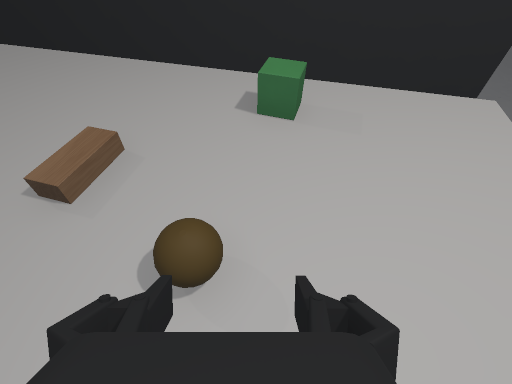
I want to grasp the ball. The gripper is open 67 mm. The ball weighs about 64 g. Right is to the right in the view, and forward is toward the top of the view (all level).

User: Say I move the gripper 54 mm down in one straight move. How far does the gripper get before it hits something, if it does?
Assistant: All the way

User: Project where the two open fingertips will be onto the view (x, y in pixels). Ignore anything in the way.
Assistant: (189, 325) and (285, 325)

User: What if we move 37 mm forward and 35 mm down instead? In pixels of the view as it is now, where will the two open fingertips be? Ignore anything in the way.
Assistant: (193, 263) and (284, 263)

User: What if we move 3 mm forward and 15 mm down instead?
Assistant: (179, 300) and (291, 300)

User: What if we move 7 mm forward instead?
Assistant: (175, 282) and (293, 282)

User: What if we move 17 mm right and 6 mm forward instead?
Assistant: (204, 284) and (323, 284)
